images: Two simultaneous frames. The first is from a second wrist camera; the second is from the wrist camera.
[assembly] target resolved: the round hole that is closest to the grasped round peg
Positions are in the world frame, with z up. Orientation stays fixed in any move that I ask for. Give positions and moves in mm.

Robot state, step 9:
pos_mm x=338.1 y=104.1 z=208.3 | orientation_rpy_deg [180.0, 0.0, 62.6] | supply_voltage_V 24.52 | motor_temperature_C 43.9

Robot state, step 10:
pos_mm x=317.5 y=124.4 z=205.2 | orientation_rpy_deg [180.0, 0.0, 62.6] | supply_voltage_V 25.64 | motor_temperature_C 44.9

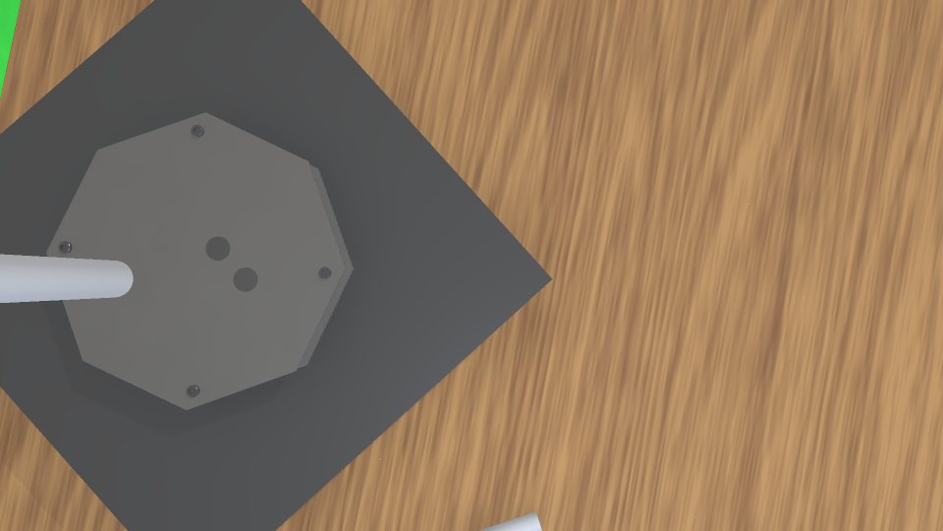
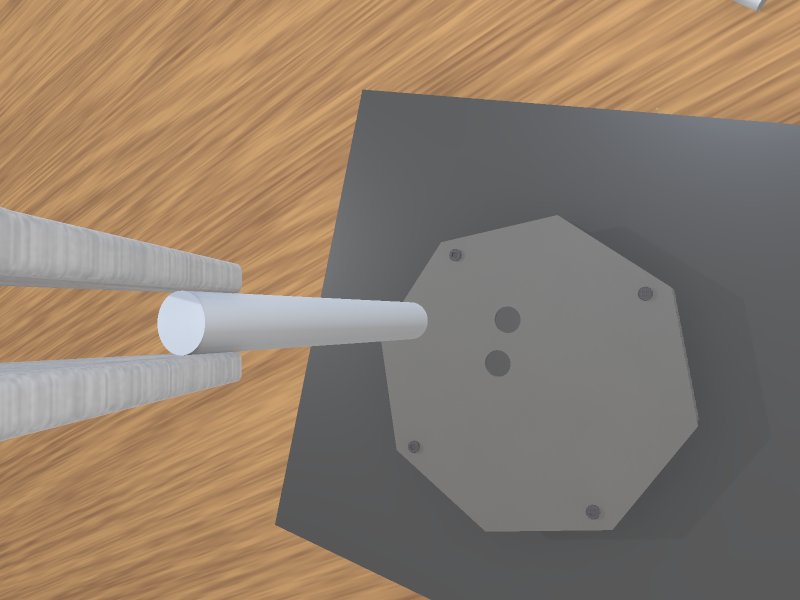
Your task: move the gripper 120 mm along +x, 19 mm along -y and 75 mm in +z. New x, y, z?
x=437.5 y=105.4 z=280.2

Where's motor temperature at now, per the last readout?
44.9 C
